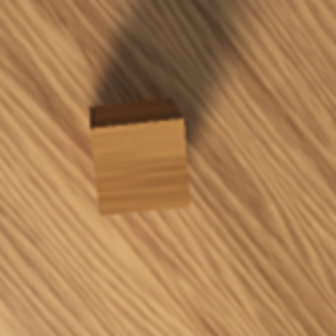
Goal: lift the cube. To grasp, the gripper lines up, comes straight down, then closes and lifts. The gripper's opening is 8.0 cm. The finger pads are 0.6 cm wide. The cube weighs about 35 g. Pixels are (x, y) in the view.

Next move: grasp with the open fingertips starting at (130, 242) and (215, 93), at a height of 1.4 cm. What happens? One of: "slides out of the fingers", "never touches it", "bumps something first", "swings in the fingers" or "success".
slides out of the fingers
